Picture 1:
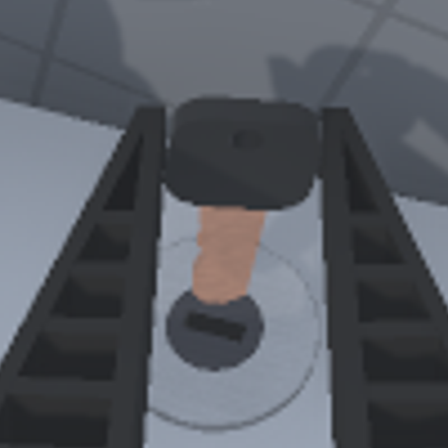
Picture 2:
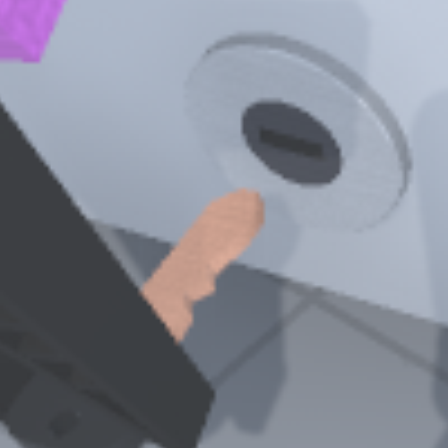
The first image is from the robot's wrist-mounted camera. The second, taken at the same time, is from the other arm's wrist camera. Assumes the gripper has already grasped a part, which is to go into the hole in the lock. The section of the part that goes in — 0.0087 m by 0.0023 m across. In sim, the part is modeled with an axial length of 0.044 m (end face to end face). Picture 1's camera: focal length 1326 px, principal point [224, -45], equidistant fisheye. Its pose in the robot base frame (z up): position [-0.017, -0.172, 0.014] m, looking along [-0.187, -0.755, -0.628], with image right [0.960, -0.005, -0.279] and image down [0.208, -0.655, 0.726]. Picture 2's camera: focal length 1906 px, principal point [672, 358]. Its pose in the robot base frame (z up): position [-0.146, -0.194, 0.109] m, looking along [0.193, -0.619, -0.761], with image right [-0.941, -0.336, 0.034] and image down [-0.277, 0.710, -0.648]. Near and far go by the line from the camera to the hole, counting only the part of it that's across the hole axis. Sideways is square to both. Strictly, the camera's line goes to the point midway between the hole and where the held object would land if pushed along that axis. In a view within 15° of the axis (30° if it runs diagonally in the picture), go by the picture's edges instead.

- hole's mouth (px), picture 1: [214, 326]
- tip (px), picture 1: [213, 296]
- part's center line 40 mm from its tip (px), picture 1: [247, 128]
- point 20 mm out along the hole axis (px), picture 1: [212, 265]
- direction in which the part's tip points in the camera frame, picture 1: [-0.11, 0.70, 0.71]
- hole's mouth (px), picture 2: [291, 144]
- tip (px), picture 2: [253, 196]
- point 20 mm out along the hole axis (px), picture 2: [218, 245]
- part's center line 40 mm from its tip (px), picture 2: [70, 432]
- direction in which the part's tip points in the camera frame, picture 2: [0.42, -0.74, 0.53]
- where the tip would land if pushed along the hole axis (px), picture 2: [291, 143]
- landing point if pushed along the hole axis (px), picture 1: [214, 327]
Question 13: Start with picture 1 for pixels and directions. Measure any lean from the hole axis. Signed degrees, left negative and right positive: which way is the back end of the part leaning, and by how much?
+7°
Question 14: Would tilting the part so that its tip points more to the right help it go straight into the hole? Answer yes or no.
yes
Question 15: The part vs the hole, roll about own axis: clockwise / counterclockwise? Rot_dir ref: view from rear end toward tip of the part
counterclockwise
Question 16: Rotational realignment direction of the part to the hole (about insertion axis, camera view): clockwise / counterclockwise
clockwise
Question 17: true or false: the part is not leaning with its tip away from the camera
true
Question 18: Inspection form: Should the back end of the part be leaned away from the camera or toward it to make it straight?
The back end should be leaned 3° toward the camera.
